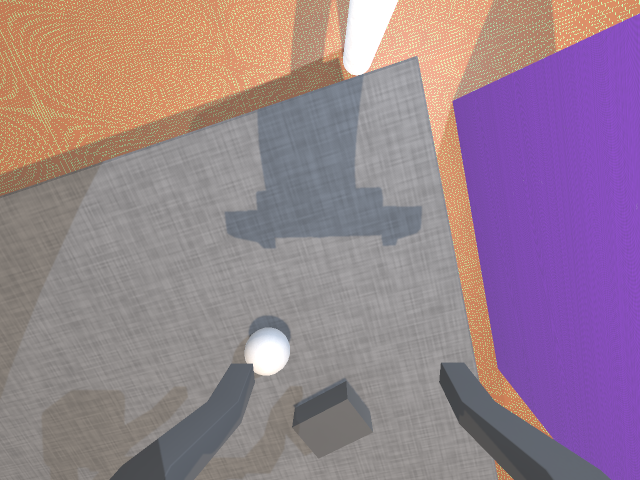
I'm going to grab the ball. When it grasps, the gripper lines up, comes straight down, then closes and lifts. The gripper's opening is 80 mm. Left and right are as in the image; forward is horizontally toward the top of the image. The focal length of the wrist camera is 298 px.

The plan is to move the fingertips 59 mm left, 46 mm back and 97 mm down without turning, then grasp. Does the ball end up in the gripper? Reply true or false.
false

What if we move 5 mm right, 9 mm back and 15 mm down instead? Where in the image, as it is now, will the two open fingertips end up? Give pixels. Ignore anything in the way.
[272, 366] and [437, 365]

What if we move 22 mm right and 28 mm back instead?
[304, 426] and [482, 427]

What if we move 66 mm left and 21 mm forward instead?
[98, 327] and [285, 325]

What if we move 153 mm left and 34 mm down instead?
[0, 324] and [138, 323]

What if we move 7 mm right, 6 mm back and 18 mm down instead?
[277, 358] and [439, 357]

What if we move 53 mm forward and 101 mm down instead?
[284, 212] and [397, 209]

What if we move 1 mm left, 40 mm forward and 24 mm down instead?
[259, 268] and [429, 265]

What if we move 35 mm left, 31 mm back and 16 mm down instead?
[197, 400] and [352, 400]
